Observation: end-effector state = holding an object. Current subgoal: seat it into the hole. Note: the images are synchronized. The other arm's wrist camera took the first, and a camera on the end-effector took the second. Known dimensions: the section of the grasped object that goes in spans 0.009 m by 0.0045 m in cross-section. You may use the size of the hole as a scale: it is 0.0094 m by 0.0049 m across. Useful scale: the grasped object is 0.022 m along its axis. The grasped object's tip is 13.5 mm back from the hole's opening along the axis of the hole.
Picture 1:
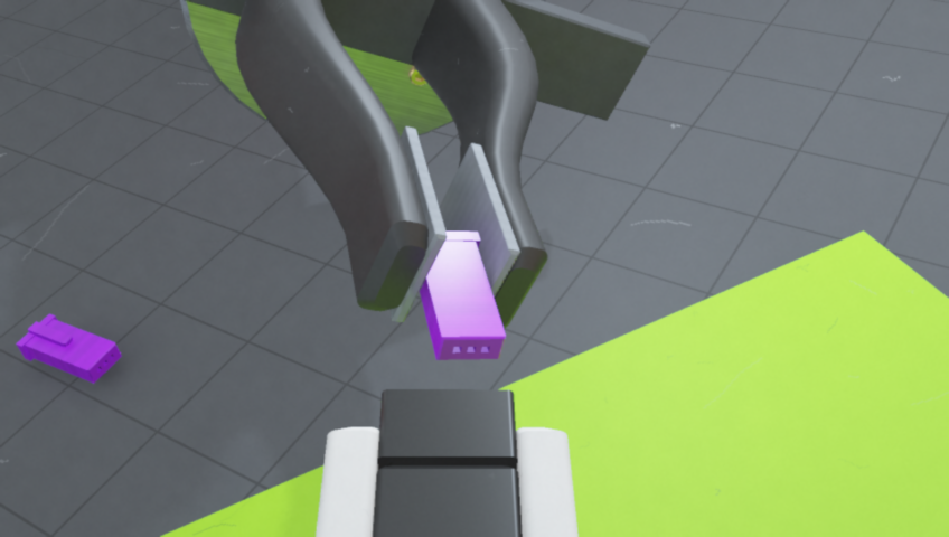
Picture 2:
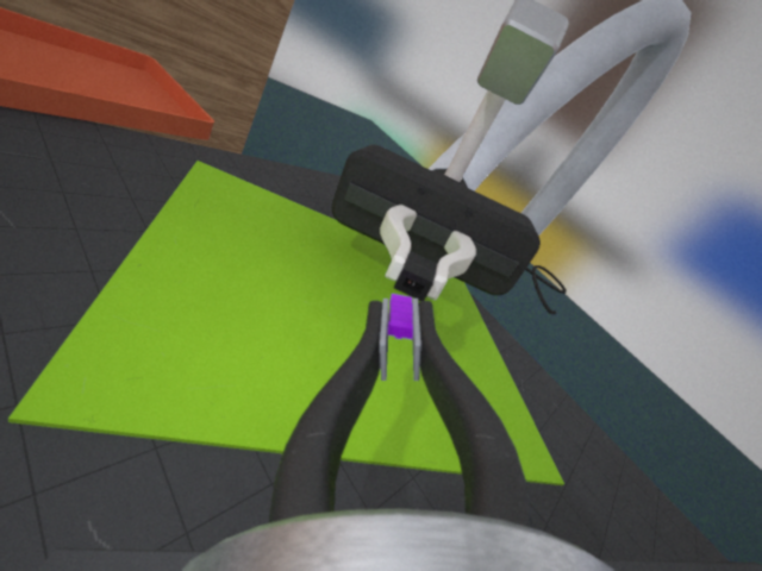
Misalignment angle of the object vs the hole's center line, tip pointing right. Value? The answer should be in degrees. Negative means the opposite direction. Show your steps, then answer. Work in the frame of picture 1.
Tip at (471, 349)
20 mm back along its center line: (444, 254)
If it were straight, that would be at (469, 252)
The difference has a component of 25.1 px left
At about 6.63 px/mm, that's 25.1 / 6.63 = 3.8 mm
Its rear end leans asin(3.8 / 20) = 11° that way, so its tip points right
Answer: 11

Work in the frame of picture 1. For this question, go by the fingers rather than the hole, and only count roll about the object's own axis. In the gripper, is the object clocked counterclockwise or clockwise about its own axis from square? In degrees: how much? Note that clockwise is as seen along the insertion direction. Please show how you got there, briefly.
Across its tip, its midline runs from (439, 350) to (502, 349)
Square in the fingers, that would run from (441, 344) to (500, 354)
So it's rolled about 13° clockwise
Answer: Clockwise, 13 degrees

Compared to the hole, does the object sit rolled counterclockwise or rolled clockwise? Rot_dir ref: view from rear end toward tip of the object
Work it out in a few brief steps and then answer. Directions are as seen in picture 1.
Across its tip, its midline runs from (439, 350) to (502, 349)
Matched to the hole, that would run from (438, 354) to (503, 345)
So it's rolled about 10° counterclockwise
Answer: Counterclockwise

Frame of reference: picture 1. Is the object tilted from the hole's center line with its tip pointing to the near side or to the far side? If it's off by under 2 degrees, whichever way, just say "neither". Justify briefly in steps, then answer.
Tip at (471, 349)
20 mm back along its center line: (444, 254)
If it were straight, that would be at (469, 252)
The difference has a component of 0.2 px to the far side
At about 4.98 px/mm, that's 0.2 / 4.98 = 0.0 mm
Its rear end leans asin(0.0 / 20) = 0° that way
Answer: neither

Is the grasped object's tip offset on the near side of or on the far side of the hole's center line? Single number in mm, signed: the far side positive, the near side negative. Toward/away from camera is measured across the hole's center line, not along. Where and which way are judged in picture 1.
1.6

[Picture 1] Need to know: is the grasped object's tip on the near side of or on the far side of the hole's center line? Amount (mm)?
Far side, 1.6 mm
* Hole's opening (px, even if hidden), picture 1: (447, 420)
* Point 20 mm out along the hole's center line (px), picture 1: (448, 308)
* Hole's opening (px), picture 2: (413, 285)
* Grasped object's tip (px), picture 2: (400, 299)
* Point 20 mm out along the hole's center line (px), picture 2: (406, 307)
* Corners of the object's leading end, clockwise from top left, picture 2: (391, 293), (411, 297), (409, 305), (389, 301)
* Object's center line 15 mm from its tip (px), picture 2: (400, 320)
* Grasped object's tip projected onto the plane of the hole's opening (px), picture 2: (405, 285)
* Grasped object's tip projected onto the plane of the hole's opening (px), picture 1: (472, 427)
